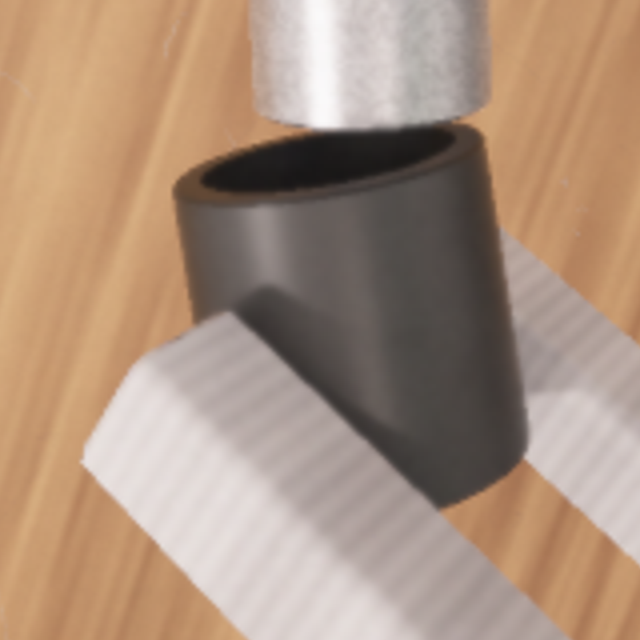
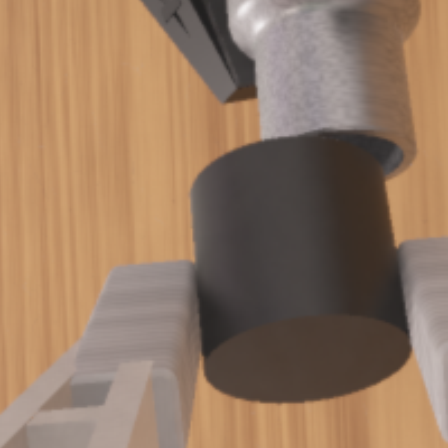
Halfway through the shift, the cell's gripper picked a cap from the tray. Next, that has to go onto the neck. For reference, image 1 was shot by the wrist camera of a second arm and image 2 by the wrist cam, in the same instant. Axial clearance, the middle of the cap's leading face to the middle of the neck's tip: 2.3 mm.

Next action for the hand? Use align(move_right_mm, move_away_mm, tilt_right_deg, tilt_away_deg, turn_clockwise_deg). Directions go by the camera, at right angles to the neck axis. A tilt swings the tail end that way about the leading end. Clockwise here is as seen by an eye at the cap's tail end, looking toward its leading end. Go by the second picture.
align(6.0, 0.0, -2, 7, 0)
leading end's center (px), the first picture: [328, 157]
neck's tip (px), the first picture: [373, 103]
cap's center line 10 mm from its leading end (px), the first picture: [352, 304]
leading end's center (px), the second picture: [287, 187]
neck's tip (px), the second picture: [341, 162]
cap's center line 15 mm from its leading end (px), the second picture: [302, 313]
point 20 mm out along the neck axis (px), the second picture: [360, 339]
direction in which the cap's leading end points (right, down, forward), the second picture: [-0.13, -0.85, 0.52]
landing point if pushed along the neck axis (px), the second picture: [285, 168]
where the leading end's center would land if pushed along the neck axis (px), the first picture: [327, 122]
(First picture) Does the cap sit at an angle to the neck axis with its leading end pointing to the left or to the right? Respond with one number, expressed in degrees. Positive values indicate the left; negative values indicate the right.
+7
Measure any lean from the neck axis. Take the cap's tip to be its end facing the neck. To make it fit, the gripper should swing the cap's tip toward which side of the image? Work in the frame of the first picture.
Right
